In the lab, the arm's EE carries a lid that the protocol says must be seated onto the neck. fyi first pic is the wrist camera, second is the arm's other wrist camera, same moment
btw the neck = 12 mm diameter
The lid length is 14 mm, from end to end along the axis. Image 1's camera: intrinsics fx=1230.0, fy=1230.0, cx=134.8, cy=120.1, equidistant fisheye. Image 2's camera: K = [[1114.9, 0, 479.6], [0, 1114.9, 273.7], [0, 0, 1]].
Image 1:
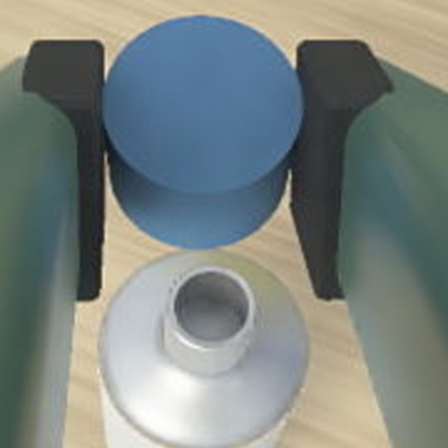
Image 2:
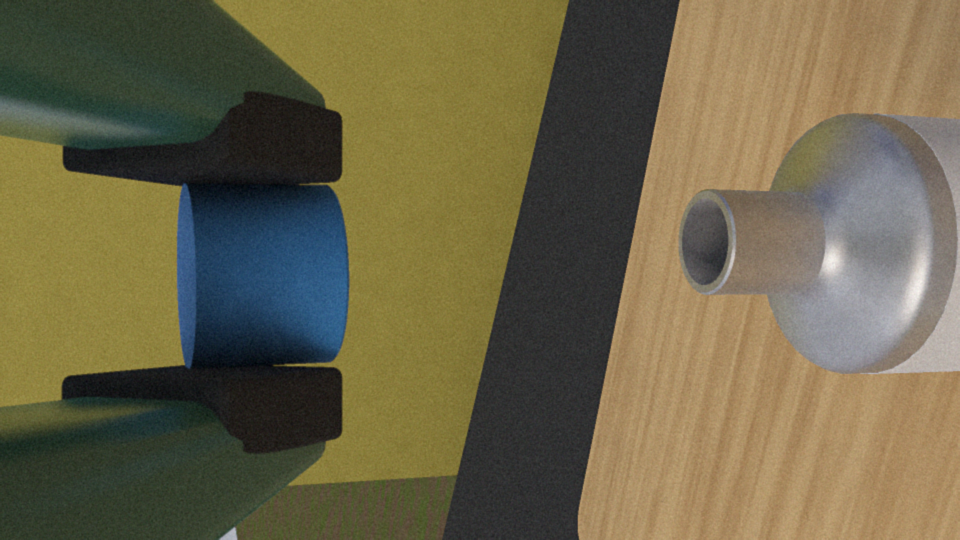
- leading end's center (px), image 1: [198, 166]
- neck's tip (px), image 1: [211, 306]
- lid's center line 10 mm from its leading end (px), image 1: [201, 120]
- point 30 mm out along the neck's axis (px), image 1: [227, 220]
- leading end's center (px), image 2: [328, 273]
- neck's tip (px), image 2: [704, 241]
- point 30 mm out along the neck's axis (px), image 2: [453, 237]
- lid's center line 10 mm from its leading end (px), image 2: [227, 275]
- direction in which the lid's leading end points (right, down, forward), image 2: [0.94, -0.02, 0.35]
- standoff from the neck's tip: 43.1 mm
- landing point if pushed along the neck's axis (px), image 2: [702, 275]
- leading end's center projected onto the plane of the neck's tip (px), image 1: [182, 304]

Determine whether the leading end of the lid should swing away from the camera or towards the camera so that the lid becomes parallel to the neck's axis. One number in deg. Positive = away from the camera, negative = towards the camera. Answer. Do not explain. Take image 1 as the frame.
0

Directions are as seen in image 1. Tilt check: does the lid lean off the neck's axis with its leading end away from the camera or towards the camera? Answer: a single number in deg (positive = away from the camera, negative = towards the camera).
0

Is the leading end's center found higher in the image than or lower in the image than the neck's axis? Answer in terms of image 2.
lower

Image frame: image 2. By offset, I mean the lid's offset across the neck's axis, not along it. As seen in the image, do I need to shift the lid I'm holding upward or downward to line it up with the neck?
upward
